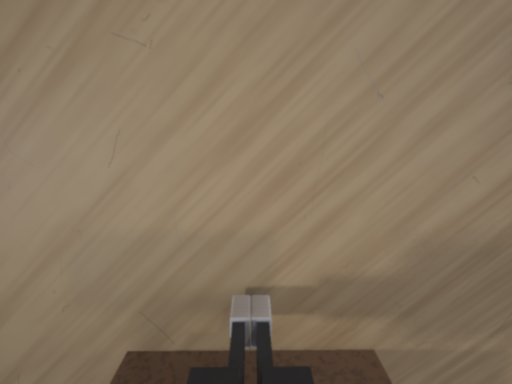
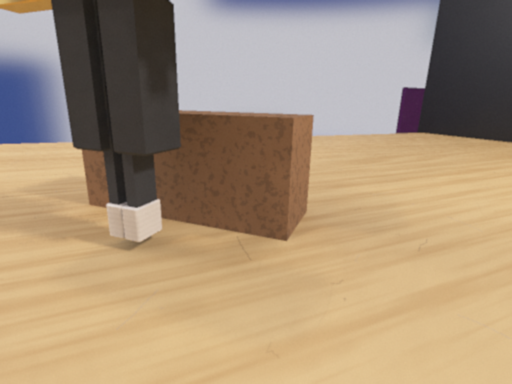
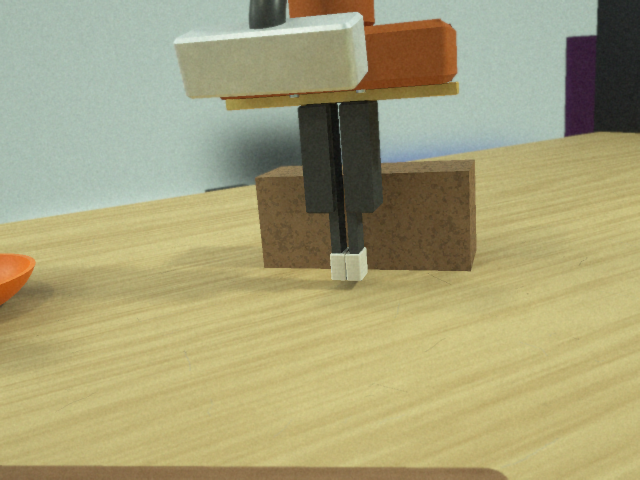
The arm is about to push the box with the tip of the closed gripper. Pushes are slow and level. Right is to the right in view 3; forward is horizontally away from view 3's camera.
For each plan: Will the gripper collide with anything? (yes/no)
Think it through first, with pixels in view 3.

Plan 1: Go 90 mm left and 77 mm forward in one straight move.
Path of the gripper's tip: [350, 276] to [211, 252]
Height above the table: 5 mm to 5 mm
After 48 mm, a finger hits the box at [259, 198].
Answer: yes
